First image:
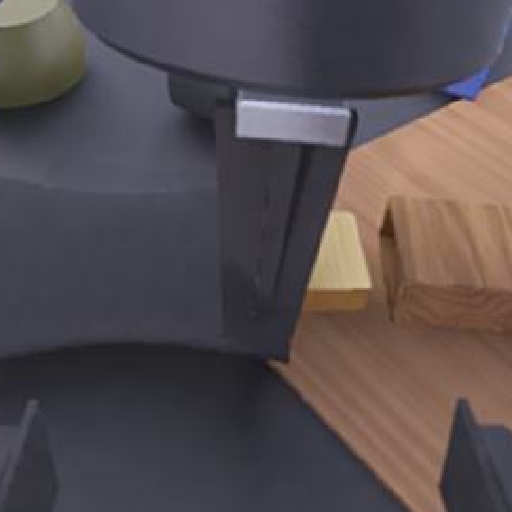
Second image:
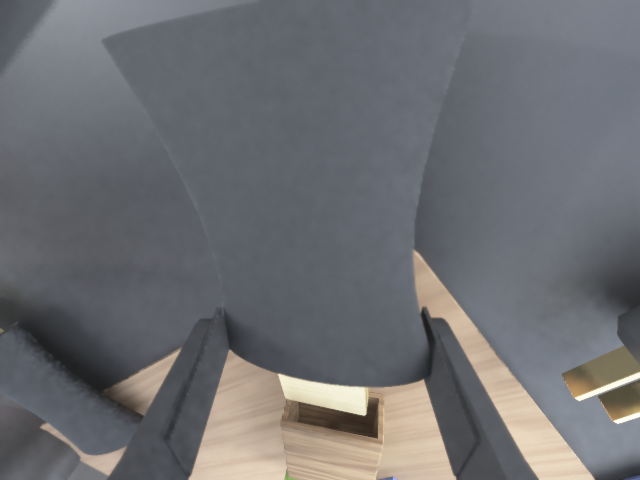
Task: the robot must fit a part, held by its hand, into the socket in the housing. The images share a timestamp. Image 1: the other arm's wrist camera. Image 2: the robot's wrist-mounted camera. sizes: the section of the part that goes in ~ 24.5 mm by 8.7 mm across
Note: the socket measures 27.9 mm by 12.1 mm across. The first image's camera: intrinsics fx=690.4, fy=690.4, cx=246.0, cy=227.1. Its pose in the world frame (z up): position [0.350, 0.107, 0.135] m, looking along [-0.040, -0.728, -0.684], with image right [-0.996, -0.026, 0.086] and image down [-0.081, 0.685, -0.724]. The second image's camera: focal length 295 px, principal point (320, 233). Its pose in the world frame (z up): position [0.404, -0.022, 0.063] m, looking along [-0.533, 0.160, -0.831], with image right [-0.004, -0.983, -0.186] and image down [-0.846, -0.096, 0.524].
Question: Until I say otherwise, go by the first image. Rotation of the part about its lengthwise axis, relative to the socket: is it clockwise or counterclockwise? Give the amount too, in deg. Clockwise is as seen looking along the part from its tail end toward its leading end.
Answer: clockwise, 4°
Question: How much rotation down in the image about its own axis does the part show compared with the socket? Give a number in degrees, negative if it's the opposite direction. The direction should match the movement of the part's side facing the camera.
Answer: +4
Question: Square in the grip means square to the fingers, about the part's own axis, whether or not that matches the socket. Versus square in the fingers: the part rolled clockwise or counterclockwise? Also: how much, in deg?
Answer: clockwise, 15°
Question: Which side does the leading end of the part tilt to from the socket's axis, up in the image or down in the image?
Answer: up
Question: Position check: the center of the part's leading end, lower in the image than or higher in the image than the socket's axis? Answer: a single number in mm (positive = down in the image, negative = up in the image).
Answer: +1.3
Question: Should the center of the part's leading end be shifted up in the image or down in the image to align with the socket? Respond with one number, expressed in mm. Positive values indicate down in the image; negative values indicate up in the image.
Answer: -1.3
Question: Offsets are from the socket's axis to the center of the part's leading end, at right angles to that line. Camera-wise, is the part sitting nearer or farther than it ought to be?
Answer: nearer
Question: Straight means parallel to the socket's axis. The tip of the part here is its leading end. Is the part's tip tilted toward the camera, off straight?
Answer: No.
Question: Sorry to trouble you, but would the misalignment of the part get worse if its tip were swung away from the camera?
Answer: Yes
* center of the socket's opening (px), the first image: (389, 257)
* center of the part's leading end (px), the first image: (358, 259)
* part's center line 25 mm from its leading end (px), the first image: (260, 260)
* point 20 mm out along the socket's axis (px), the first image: (311, 250)
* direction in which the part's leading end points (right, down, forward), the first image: [0.99, 0.00, 0.12]
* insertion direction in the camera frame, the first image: [1.00, 0.08, 0.04]
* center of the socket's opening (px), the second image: (334, 408)
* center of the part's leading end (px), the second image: (328, 393)
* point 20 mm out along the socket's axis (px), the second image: (335, 371)
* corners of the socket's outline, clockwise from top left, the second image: (296, 383), (378, 398), (377, 438), (286, 420)
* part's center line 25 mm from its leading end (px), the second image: (318, 338)
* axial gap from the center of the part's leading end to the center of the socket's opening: 8.2 mm
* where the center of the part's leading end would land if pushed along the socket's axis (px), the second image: (327, 408)
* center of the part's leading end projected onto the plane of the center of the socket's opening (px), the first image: (390, 262)
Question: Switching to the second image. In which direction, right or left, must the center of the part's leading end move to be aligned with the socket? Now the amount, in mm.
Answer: right, 2.0 mm
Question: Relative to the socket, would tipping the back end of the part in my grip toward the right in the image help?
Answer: Yes
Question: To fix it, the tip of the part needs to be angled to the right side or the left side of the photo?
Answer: It needs to be angled to the left side.
